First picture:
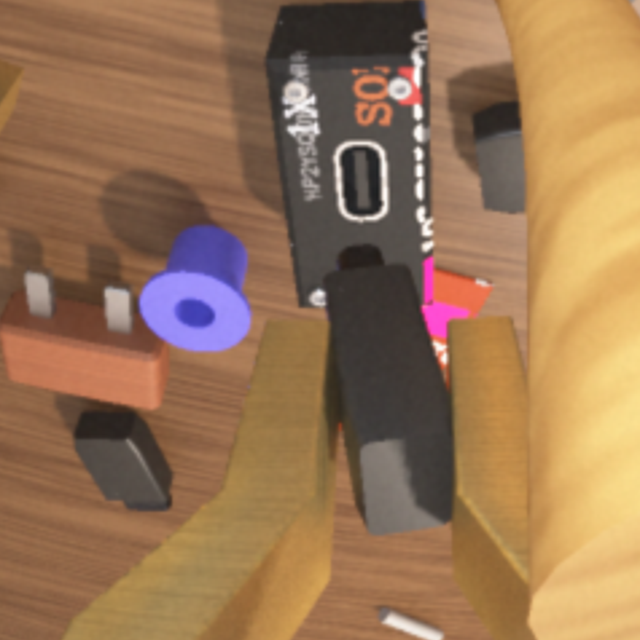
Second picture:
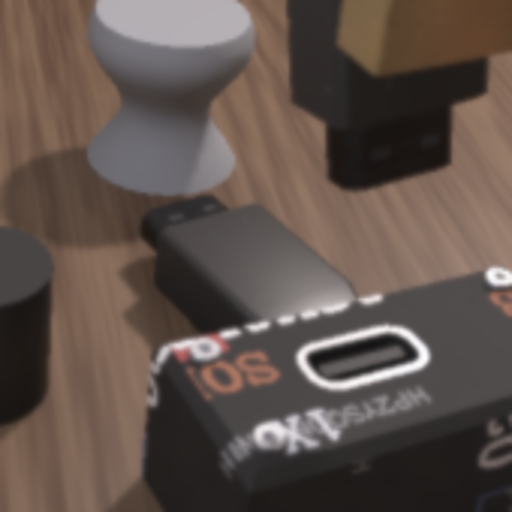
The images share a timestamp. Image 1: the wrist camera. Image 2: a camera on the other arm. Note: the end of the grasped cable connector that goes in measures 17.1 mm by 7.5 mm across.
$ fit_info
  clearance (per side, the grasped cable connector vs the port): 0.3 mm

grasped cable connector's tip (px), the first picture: (361, 285)
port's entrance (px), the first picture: (361, 182)
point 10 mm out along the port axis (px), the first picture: (359, 213)
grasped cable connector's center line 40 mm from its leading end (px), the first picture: (403, 465)
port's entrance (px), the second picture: (363, 356)
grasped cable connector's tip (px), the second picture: (389, 170)
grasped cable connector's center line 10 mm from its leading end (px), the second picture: (389, 99)
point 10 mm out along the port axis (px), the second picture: (374, 300)
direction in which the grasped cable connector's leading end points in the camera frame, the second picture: [0.07, 0.91, 0.42]
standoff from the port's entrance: 30.7 mm
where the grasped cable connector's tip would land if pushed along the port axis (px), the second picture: (354, 353)
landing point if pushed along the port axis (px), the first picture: (366, 178)
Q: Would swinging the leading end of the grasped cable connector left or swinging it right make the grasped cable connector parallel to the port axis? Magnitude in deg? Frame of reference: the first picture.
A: right, 9°
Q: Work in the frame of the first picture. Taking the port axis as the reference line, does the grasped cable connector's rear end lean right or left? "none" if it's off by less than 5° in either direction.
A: right
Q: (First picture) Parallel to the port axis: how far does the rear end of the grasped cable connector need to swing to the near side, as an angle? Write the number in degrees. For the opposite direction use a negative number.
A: -6
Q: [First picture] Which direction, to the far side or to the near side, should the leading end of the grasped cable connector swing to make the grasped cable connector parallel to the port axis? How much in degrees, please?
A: near side, 6°
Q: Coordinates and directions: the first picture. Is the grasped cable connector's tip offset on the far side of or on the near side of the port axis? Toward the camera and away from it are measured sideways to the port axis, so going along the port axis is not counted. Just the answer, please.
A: near side
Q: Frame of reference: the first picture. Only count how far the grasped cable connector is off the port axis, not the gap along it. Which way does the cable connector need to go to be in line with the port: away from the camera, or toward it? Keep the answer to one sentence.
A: It needs to go away from the camera.
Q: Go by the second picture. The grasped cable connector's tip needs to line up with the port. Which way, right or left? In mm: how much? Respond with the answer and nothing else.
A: right, 1.3 mm
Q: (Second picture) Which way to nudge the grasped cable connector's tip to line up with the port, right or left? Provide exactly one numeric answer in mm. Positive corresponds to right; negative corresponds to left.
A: +1.3
